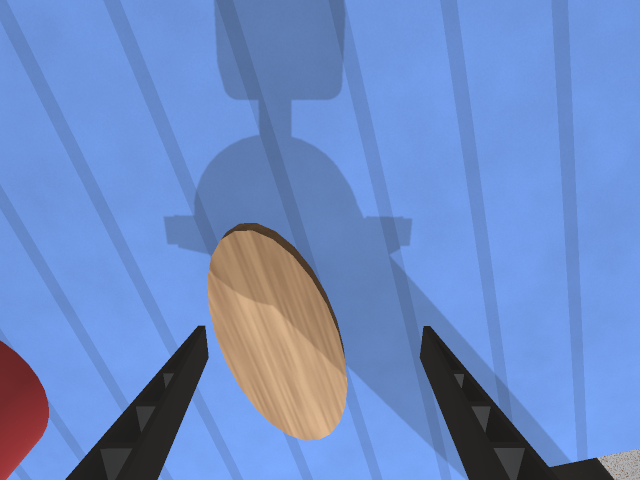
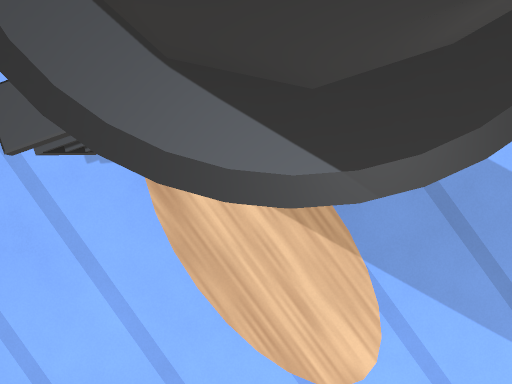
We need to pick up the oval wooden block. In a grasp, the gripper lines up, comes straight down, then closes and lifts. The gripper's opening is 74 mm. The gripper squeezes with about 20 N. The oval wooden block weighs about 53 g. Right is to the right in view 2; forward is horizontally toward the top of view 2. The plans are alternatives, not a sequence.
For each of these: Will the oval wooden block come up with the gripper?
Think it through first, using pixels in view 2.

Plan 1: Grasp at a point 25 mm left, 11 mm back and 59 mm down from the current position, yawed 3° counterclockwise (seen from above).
Open fingertips: [119, 177] and [287, 107]
Their height above the table: 16 mm
Way in: clear.
Between the pads: nothing. They close 3 mm short of it.
Answer: No

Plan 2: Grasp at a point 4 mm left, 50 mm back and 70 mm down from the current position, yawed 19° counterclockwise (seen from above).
Open fingertips: [187, 293] and [325, 184]
Their height above the table: 4 mm
Way in: clear.
The fingers overlap it by 8 mm from their tips.
Width at the pads: 64 mm
Once gripped, the pads press on it head-on.
Weight: about 53 g
Center of mass: [261, 240], 2 mm horizontally from the middle of where it's gripped
The pads can hold that.
Answer: Yes
